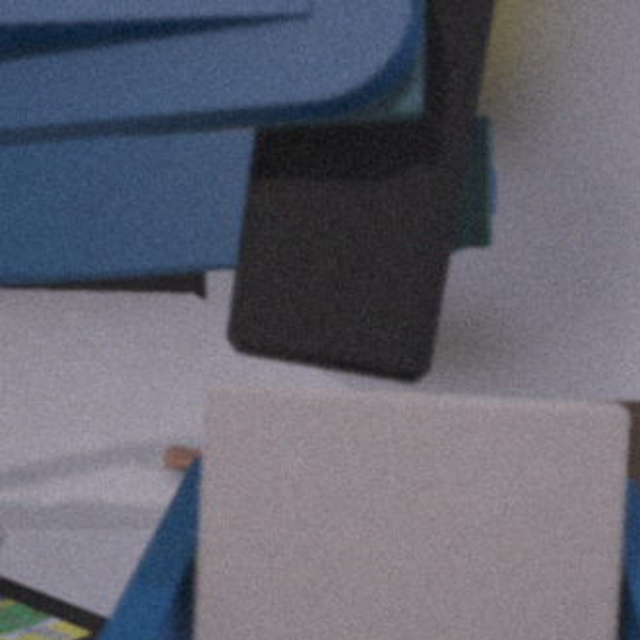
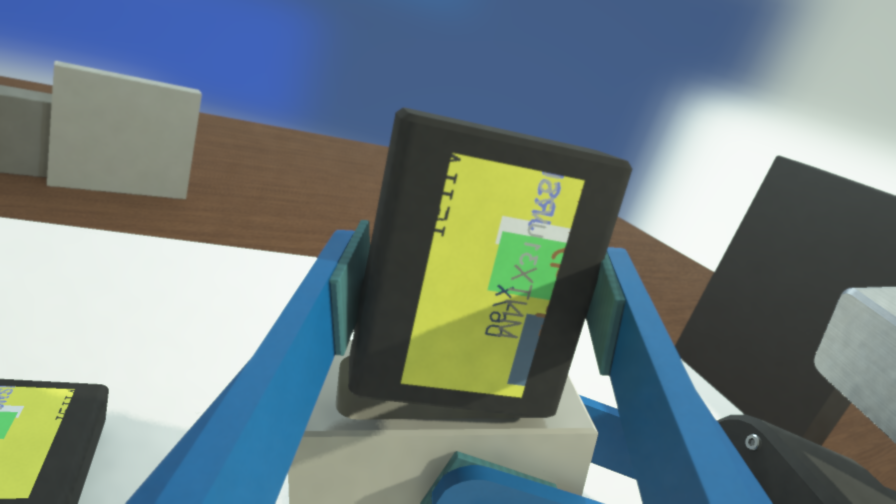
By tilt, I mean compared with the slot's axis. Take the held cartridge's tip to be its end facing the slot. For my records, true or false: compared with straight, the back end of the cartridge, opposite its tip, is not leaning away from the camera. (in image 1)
True

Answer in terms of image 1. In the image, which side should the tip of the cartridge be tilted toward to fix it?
Right

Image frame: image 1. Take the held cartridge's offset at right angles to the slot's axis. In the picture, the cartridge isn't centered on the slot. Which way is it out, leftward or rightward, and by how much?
Leftward, 7.4 mm
